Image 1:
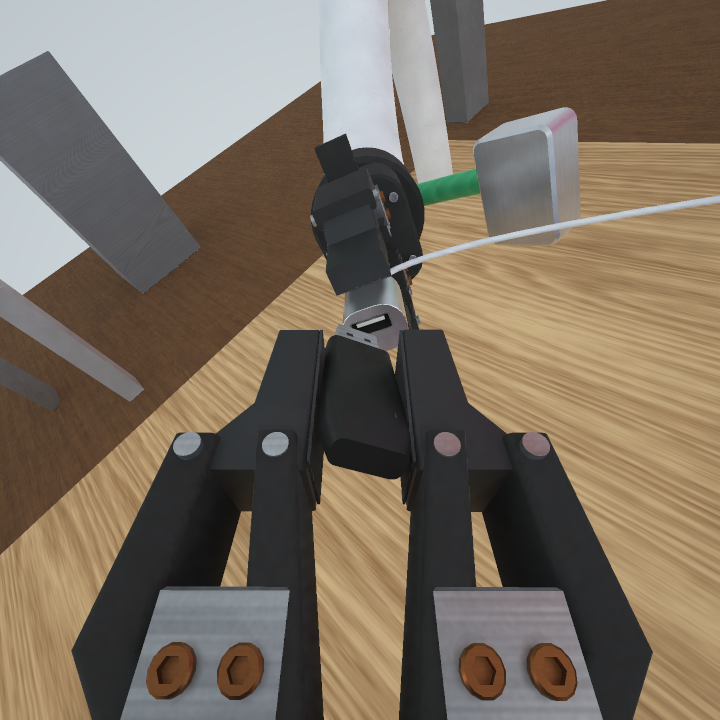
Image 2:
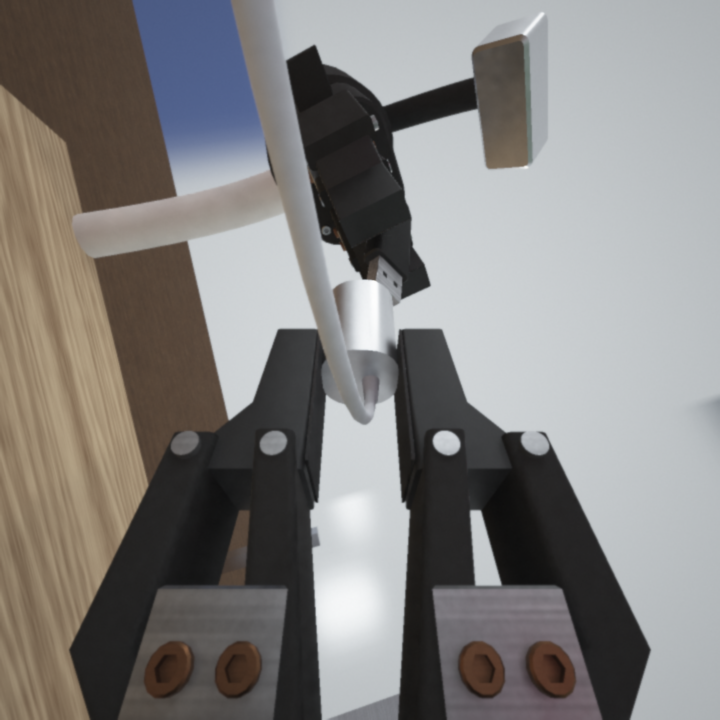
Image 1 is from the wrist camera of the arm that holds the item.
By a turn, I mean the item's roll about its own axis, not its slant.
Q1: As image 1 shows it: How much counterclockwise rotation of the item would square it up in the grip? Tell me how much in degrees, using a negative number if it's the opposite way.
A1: 21
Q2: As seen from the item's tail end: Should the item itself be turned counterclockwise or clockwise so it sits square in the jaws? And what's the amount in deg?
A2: 21° counterclockwise
